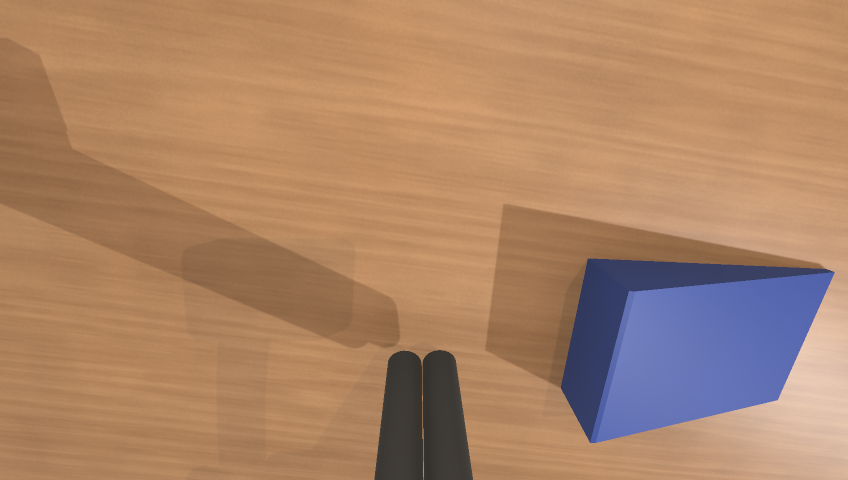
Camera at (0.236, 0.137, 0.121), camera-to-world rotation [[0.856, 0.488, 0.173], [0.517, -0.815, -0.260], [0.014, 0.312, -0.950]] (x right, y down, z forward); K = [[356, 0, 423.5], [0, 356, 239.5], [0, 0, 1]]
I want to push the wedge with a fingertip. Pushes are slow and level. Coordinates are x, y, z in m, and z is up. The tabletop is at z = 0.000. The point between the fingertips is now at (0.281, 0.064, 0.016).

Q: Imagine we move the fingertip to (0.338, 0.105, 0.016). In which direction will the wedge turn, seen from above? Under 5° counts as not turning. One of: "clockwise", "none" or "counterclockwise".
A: none
